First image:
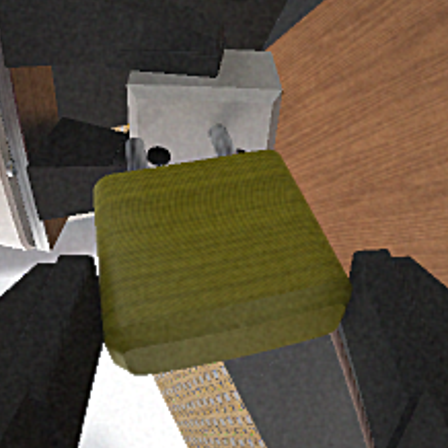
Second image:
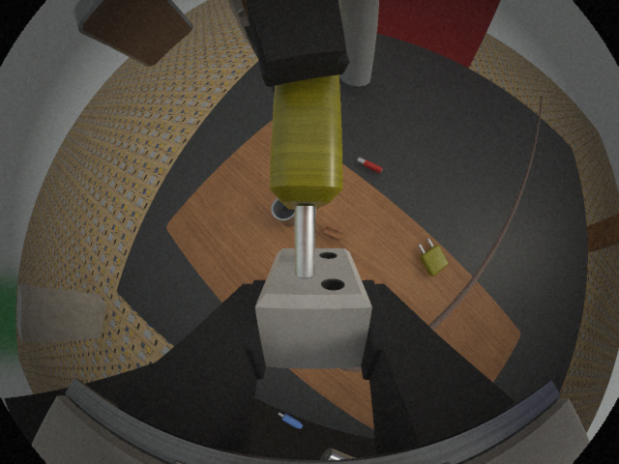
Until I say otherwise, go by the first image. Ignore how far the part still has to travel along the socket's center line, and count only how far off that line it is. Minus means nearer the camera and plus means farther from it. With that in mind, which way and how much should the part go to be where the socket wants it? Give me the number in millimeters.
+7 mm
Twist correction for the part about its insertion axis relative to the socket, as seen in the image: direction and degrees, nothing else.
clockwise 4°
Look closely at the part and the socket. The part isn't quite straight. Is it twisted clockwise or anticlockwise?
anticlockwise
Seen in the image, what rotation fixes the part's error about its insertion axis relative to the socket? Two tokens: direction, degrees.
clockwise 4
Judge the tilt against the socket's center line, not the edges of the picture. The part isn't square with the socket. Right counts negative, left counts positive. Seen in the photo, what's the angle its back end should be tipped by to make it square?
13°
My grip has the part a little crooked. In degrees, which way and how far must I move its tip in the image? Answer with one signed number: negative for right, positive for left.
-13°
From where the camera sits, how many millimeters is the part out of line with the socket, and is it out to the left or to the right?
5 mm, to the left
